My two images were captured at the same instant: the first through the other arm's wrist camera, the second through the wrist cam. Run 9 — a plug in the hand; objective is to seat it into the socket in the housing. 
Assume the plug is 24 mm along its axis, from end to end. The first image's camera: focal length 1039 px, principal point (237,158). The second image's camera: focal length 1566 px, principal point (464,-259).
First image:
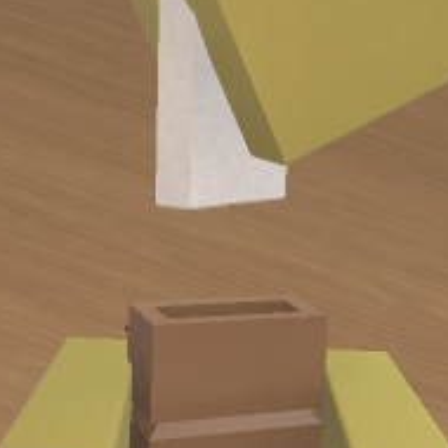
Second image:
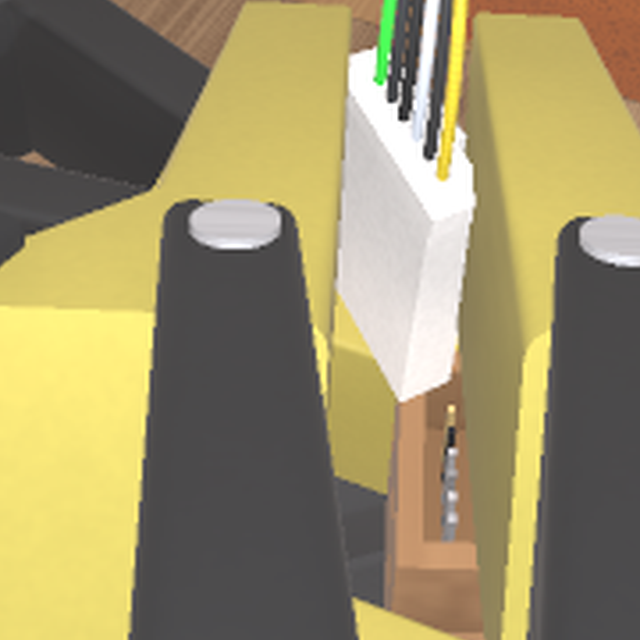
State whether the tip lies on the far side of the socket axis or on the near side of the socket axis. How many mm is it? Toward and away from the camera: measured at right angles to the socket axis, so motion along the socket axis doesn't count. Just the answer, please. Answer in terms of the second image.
far side, 3.2 mm
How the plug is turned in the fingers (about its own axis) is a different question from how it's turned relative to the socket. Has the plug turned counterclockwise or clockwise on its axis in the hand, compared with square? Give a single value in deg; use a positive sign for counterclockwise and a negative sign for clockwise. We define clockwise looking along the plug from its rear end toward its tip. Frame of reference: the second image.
+29
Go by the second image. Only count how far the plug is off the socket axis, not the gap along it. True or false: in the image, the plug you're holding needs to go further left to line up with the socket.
False
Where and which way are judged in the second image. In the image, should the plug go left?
No
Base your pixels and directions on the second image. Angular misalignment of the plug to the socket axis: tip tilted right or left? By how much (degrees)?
left, 2°
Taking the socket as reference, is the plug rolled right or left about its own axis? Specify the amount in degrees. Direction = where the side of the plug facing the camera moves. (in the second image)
right, 29°
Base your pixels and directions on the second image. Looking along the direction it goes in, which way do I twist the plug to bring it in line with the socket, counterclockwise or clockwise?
Twist it 29° clockwise.
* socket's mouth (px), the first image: (228,309)
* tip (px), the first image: (223,202)
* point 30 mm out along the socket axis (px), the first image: (240,36)
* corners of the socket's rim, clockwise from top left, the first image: (153,306), (283,300), (302,311), (167,318)
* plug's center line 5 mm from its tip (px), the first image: (224,153)
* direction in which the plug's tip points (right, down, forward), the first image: [-0.02, 1.00, 0.08]
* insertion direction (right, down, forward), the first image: [-0.05, 0.99, 0.11]
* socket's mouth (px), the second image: (453,452)
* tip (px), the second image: (381,319)
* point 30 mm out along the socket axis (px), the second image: (484,233)
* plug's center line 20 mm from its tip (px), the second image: (405,160)
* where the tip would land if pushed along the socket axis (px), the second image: (374,408)
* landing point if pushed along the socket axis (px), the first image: (217,327)
